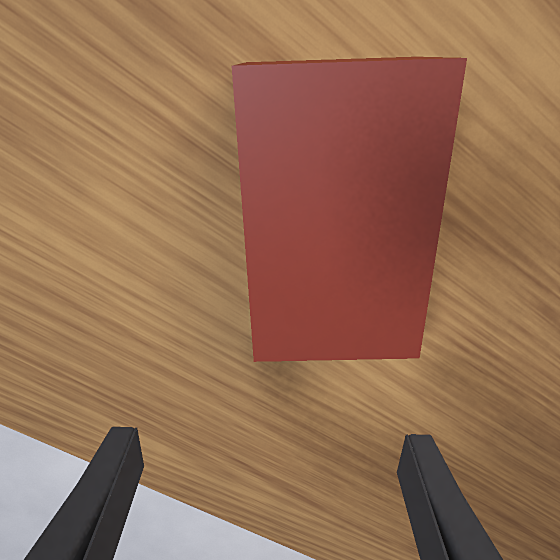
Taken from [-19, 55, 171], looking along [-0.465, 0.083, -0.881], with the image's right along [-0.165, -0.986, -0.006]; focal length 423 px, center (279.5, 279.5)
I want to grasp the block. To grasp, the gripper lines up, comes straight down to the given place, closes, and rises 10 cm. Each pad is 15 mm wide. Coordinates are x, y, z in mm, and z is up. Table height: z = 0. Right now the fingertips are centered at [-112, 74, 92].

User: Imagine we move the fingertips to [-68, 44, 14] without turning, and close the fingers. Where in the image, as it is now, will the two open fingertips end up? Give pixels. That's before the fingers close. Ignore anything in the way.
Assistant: [241, 191] and [426, 197]

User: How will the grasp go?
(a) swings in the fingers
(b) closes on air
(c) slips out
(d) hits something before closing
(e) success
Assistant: e

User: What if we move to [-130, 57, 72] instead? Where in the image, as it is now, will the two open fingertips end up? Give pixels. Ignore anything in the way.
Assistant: [226, 431] and [441, 436]

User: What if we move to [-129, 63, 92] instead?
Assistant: [196, 484] and [440, 490]
